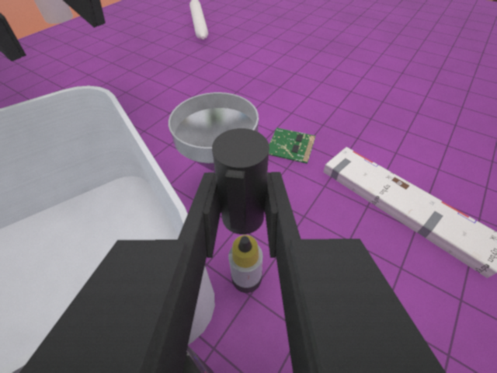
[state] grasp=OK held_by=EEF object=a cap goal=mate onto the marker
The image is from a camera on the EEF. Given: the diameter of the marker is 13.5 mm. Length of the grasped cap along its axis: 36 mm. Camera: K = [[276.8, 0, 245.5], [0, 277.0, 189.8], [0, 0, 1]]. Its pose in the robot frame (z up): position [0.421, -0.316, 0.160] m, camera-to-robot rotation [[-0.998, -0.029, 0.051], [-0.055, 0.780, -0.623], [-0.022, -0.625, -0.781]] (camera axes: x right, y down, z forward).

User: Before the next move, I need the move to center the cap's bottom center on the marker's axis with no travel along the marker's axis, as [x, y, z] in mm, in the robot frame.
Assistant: [0.1, -3.3, 0.0]
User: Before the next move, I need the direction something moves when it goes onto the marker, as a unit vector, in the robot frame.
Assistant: [0.00, 0.00, -1.00]
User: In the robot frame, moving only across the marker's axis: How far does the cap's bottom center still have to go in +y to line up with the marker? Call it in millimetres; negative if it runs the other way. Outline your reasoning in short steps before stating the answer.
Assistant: Move right ≈ 0.2 mm, along [-0.99, -0.11, 0.00]
Move away from the camera ≈ 3.3 mm, along [0.11, -0.99, 0.00]
y: 0.2 × -0.11 + 3.3 × -0.99 = -3.3 mm
Answer: -3.3
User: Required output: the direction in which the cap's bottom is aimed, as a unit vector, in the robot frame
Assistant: [0.01, 0.00, -1.00]
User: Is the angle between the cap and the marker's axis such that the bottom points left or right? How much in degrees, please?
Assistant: 1° left
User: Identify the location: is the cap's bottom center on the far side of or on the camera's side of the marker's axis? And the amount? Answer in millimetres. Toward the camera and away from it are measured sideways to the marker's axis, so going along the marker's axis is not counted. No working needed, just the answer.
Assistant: 3.3 mm to the camera's side
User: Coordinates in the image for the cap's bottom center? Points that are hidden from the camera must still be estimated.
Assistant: (243, 216)
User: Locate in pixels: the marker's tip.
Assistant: (244, 239)
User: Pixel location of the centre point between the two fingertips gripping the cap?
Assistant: (242, 190)
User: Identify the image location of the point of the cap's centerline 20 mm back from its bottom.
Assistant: (241, 182)
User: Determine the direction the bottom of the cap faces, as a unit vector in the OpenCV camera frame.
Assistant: [0.01, 0.62, 0.78]
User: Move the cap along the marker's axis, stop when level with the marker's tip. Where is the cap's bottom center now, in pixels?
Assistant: (244, 246)
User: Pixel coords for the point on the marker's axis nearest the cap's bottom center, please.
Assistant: (243, 209)
